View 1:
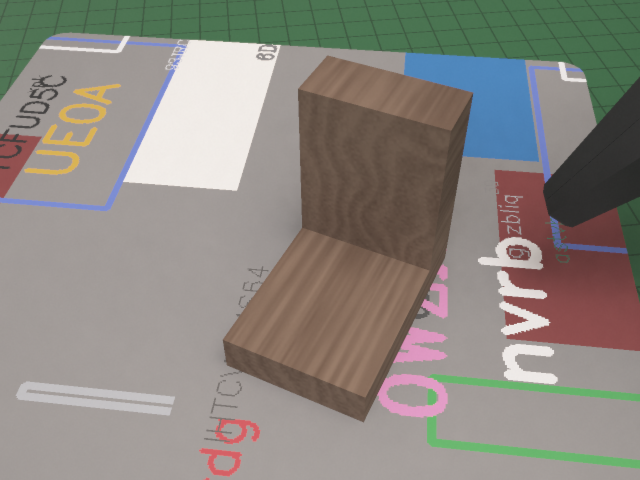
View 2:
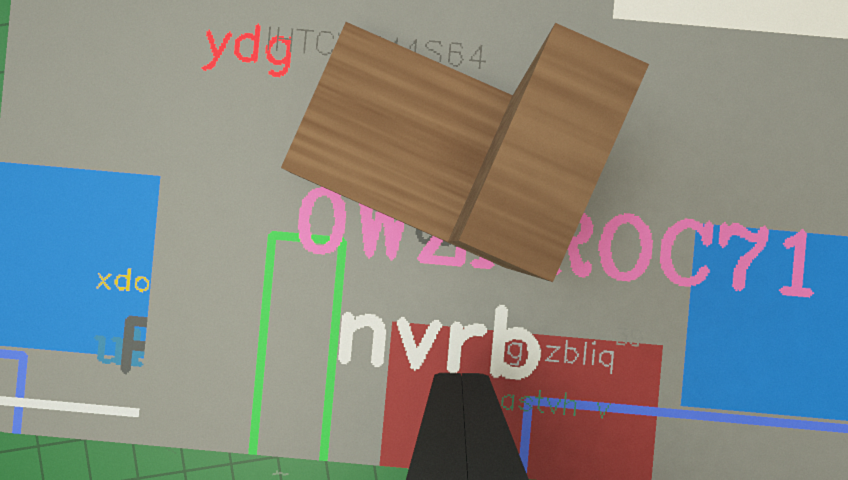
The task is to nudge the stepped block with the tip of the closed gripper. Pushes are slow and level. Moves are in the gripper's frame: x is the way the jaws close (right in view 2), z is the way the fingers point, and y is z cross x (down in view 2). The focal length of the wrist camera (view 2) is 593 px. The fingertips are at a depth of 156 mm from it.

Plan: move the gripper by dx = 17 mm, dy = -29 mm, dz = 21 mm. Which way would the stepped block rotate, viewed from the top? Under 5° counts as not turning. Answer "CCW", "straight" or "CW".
CCW

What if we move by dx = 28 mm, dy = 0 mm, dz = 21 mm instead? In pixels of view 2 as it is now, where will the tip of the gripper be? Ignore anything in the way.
(555, 329)

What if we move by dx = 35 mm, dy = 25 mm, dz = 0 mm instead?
(577, 444)

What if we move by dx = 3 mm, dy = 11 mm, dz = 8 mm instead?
(469, 389)
